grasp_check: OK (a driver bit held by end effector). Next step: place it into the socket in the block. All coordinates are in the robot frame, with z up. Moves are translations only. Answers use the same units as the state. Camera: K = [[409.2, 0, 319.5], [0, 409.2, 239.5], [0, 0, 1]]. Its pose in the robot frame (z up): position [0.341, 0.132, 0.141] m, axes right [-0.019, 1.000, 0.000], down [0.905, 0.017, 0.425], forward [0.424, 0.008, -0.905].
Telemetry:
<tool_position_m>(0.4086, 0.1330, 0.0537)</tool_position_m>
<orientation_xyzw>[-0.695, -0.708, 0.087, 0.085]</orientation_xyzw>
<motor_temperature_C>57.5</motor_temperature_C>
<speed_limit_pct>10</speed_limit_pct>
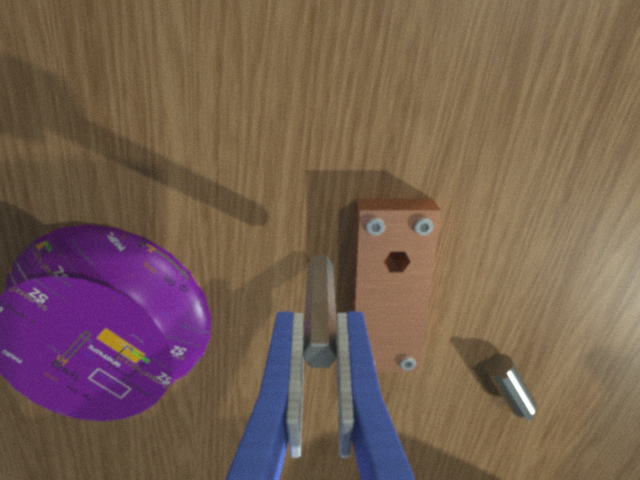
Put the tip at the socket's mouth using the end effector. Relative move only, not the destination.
(-0.0002, 0.0274, -0.0024)

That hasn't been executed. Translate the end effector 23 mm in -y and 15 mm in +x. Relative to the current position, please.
(0.0150, -0.0230, 0.0000)
